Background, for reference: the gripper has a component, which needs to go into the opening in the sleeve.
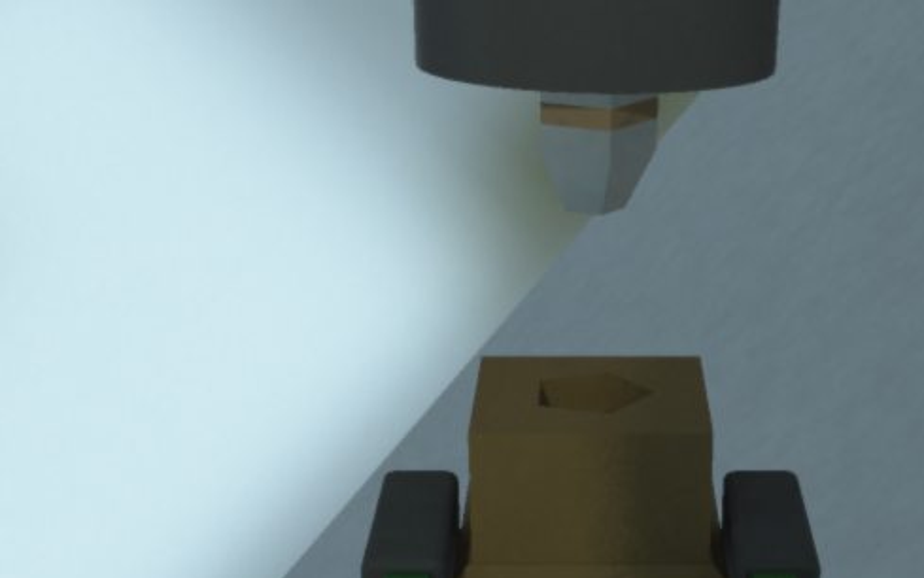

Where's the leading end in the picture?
(593, 206)

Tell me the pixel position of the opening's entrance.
(590, 392)

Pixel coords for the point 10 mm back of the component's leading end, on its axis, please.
(595, 59)

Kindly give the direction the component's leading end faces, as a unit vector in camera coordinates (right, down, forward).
[-0.01, 0.88, 0.47]

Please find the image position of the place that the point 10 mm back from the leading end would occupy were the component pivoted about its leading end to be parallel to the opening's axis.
(593, 58)

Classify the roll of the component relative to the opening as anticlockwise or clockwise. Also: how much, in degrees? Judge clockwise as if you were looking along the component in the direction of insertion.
3° clockwise

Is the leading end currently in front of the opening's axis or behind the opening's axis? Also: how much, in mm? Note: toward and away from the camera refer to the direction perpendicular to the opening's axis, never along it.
8.8 mm in front
